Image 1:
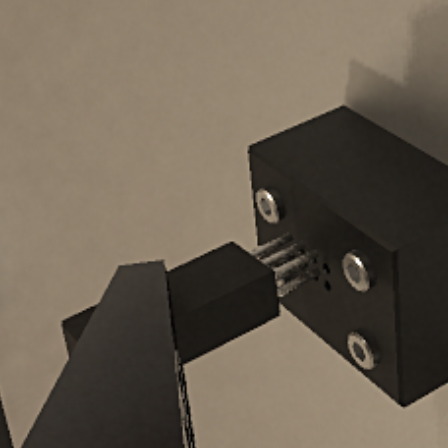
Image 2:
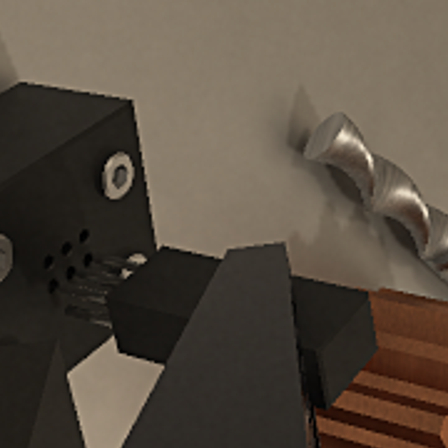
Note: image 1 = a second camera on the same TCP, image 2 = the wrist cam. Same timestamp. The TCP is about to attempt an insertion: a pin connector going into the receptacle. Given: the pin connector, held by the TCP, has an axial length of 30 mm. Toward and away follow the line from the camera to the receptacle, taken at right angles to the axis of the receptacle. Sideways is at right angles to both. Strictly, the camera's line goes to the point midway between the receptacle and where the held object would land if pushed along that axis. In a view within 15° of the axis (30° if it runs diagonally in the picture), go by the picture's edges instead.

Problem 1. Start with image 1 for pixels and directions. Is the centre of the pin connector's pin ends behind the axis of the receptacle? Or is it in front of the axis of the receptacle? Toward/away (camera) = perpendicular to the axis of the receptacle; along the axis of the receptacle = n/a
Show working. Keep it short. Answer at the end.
Image 1: leading end at (304, 253), receptacle at (313, 267)
Image 2: leading end at (82, 283), receptacle at (69, 261)
Let g be the gap along the axis, d the offset away from image 1's camera, and s the offset downward in image 1
s ≈ -1.8 mm
In image 1 it looks 0.3 mm out along the axis: 0.89 g + 0.45 d = 0.3
In image 2 it looks 1.7 mm across the axis (down is positive): -0.98 d - 0.19 s = 1.7
Solving: g = 1.0 mm, d = -1.4 mm
Answer: in front
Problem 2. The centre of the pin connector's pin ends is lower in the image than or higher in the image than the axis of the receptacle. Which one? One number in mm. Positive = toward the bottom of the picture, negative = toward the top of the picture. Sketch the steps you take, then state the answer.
Leading end at (304, 253), receptacle at (313, 267)
Gap along the axis ≈ 1.0 mm
Pushed straight in, it lands at (311, 250)
Its miss has a component of 15.8 px toward the top of the picture
Scale that way ≈ 8.56 px/mm
Offset = 15.8 / 8.56 = 1.8 mm
Answer: -1.8
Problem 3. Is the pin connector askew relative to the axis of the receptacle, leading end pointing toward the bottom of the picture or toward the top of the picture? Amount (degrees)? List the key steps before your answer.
Leading end at (304, 253)
10 mm back along its center line: (234, 288)
If it were straight, that would be at (234, 288)
The difference has a component of 0.0 px toward the top of the picture
At about 8.88 px/mm, that's 0.0 / 8.88 = 0.0 mm
Its rear end leans asin(0.0 / 10) = 0° that way
Answer: 0 deg
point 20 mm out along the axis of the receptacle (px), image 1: (171, 337)
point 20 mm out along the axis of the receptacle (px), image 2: (241, 302)
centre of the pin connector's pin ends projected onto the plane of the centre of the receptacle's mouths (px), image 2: (74, 281)
